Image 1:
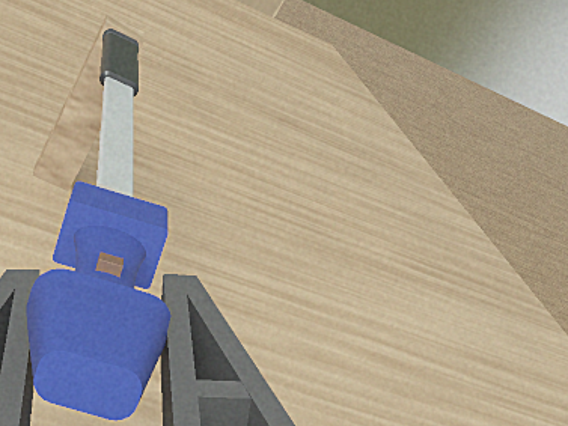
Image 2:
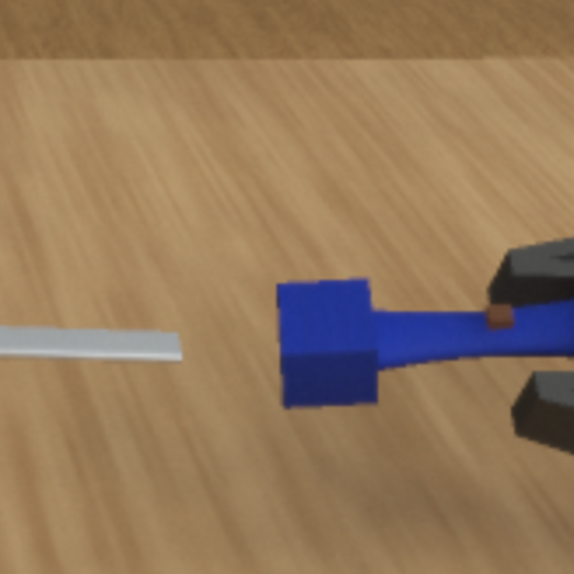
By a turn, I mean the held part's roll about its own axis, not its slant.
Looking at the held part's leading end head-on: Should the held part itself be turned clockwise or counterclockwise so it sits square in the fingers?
clockwise
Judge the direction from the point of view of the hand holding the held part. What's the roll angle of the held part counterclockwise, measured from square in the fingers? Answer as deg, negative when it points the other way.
-15
